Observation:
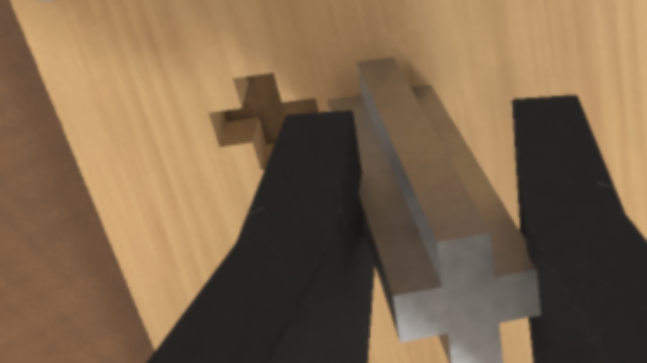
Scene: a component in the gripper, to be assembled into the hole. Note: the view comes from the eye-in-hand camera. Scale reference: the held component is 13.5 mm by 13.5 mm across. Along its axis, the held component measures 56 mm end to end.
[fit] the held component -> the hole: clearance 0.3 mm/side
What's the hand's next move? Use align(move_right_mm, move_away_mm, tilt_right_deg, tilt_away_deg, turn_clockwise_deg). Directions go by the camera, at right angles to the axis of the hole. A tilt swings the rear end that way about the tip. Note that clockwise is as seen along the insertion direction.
align(-14.2, 5.8, -8, 12, -5)
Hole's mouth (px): (267, 122)
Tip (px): (381, 109)
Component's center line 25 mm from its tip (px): (414, 179)
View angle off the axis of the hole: 30.6°
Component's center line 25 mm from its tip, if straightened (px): (374, 217)
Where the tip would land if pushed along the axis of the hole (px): (382, 102)
